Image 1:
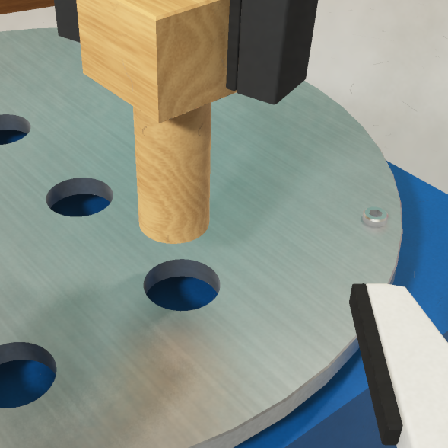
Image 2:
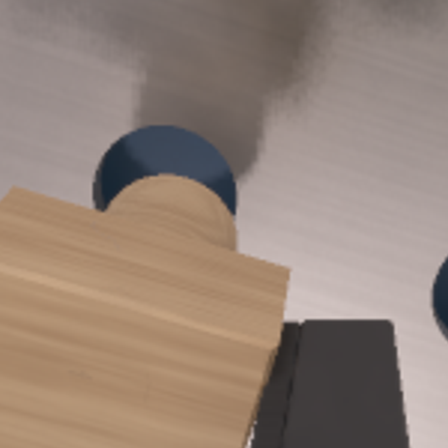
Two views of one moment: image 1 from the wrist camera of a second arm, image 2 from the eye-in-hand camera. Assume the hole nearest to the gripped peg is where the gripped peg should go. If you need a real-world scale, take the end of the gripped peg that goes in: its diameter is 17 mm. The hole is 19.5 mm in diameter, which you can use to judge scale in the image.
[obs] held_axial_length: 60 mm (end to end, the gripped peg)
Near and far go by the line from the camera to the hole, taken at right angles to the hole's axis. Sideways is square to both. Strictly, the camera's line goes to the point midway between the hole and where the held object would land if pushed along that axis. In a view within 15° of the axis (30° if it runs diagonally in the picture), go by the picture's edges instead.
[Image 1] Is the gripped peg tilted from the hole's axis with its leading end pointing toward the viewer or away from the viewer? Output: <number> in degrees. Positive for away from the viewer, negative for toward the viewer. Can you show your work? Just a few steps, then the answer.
Leading end at [174, 221]
50 mm back along its center line: [170, 25]
If it were straight, that would be at [172, 26]
The difference has a component of 0.4 px away from the viewer
At about 2.05 px/mm, that's 0.4 / 2.05 = 0.2 mm
Its back end leans asin(0.2 / 50) = 0° that way
Answer: 0

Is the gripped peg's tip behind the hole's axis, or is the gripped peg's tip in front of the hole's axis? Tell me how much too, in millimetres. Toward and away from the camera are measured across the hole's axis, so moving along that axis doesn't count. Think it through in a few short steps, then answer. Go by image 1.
Image 1: leading end at [174, 221], hole at [181, 284]
Image 2: leading end at [169, 242], hole at [165, 196]
Let g be the gap along the axis, d the offset away from image 1's camera, and s the offset to the right in image 1
s ≈ -1.8 mm
In image 1 it looks 15.0 mm out along the axis: 0.74 g + 0.67 d = 15.0
In image 2 it looks 3.1 mm across the axis (right is positive): 0.9 d - 0.43 s = 3.1
Solving: g = 17.9 mm, d = 2.6 mm
Answer: behind, 2.6 mm

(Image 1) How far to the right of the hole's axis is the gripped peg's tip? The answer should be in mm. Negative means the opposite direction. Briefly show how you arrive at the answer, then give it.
Leading end at [174, 221], hole at [181, 284]
Gap along the axis ≈ 18.0 mm
Pushed straight in, it lands at [174, 277]
Its miss has a component of 7.1 px to the left
Scale that way ≈ 3.93 px/mm
Offset = 7.1 / 3.93 = 1.8 mm
Answer: -1.8

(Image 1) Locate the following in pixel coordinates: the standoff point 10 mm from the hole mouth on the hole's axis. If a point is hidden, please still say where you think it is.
[181, 253]

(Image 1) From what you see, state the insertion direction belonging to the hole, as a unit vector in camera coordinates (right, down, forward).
[0.00, 0.79, 0.61]

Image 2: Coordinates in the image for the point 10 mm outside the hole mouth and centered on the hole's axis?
[154, 216]

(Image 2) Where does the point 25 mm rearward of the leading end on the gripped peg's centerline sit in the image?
[139, 309]

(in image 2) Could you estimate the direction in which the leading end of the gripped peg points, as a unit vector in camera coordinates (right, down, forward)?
[-0.02, -0.36, 0.93]

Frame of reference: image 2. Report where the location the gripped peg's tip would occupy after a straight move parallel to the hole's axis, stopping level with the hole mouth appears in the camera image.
[187, 203]
